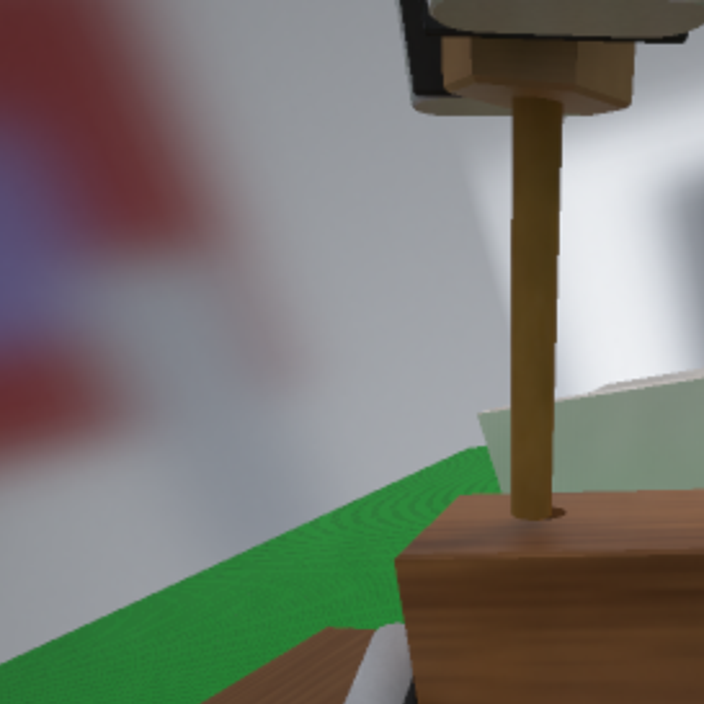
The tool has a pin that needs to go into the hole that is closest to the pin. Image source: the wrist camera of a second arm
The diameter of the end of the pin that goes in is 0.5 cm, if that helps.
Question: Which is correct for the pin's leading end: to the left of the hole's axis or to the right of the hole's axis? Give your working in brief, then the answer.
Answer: Tip at (531, 513), hole at (540, 513)
Gap along the axis ≈ 1.5 mm
Pushed straight in, it lands at (532, 525)
Its miss has a component of 9.6 px to the left
Scale that way ≈ 7.93 px/mm
Offset = 9.6 / 7.93 = 1.2 mm
Final answer: left
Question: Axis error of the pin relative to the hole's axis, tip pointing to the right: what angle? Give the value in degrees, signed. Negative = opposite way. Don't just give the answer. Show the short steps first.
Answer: Tip at (531, 513)
30 mm back along its center line: (535, 239)
If it were straight, that would be at (506, 239)
The difference has a component of 28.7 px to the right
At about 9.56 px/mm, that's 28.7 / 9.56 = 3.0 mm
Its tail end leans asin(3.0 / 30) = 6° that way, so its tip points to the left
Final answer: -6
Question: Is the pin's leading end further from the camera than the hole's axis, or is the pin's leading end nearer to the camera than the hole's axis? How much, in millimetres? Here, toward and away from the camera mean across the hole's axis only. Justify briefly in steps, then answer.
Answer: Tip at (531, 513), hole at (540, 513)
Gap along the axis ≈ 1.5 mm
Pushed straight in, it lands at (532, 525)
Its miss has a component of 11.0 px nearer to the camera
Scale that way ≈ 2.09 px/mm
Offset = 11.0 / 2.09 = 5.3 mm
Final answer: nearer, 5.3 mm
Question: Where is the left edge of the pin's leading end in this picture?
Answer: (510, 512)
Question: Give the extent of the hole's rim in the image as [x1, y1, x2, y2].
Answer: [514, 506, 566, 520]
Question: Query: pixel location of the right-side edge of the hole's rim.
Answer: (566, 511)
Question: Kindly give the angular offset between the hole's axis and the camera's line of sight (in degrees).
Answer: 75 degrees
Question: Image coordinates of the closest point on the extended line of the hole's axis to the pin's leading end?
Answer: (539, 502)
